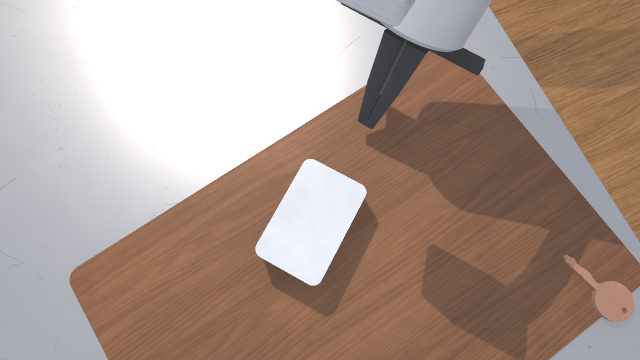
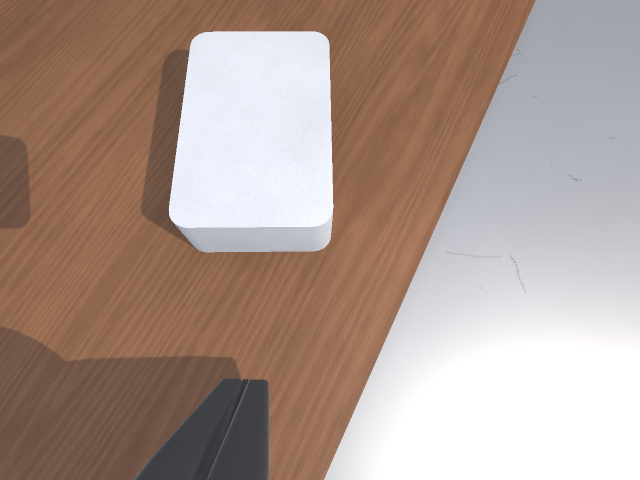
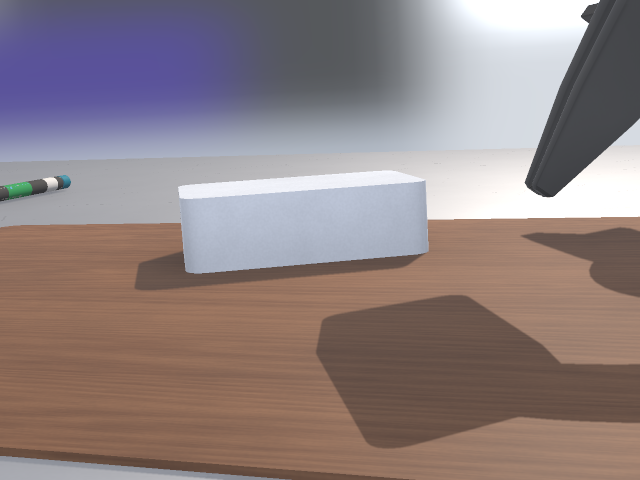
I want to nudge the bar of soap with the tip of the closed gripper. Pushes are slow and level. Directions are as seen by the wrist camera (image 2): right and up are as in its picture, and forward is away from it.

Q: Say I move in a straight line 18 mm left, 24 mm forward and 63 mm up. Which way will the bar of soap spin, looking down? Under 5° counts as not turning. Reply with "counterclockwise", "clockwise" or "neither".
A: clockwise
